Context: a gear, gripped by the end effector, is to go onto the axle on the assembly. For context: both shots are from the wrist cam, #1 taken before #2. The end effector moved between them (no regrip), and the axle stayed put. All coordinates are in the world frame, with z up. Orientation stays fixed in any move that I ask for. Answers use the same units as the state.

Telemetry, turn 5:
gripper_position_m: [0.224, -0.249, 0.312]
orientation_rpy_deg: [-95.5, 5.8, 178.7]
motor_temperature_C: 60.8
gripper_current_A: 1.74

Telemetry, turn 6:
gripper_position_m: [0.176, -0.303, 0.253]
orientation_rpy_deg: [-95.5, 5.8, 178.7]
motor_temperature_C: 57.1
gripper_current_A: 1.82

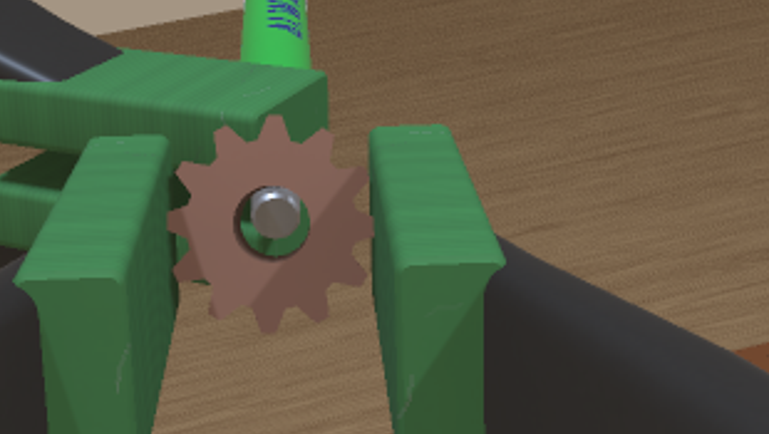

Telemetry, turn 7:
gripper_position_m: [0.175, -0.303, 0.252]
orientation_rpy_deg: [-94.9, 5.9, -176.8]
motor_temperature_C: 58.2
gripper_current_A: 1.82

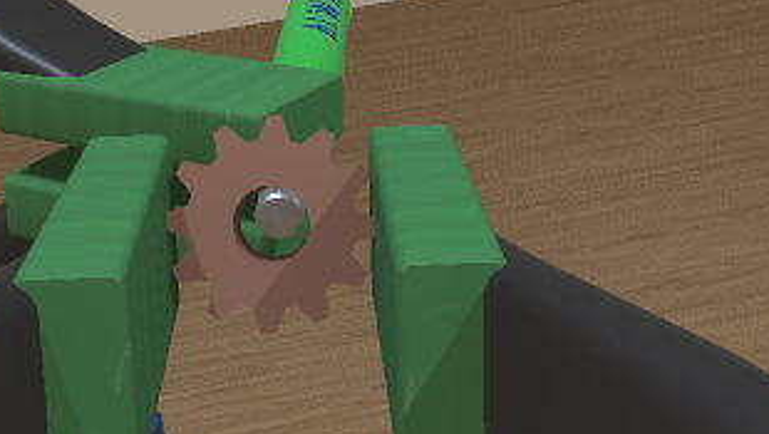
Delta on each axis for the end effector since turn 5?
[-0.049, -0.054, -0.060]
